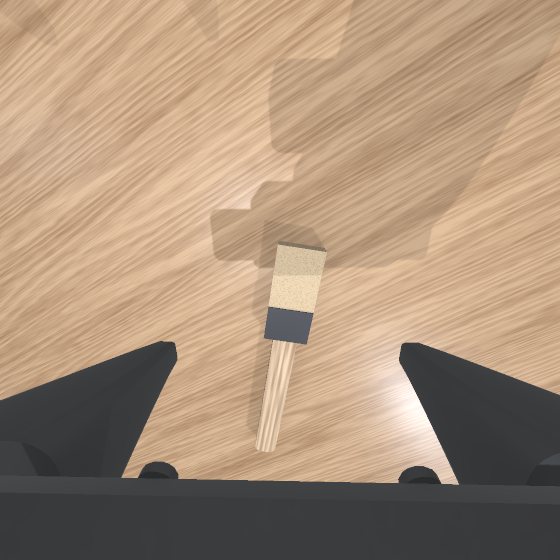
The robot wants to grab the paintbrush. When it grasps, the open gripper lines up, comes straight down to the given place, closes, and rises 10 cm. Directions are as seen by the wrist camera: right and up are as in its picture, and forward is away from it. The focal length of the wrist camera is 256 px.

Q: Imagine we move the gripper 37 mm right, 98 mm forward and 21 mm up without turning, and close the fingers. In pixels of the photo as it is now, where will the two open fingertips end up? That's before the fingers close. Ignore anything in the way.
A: (282, 284) and (387, 284)

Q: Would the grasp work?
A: No
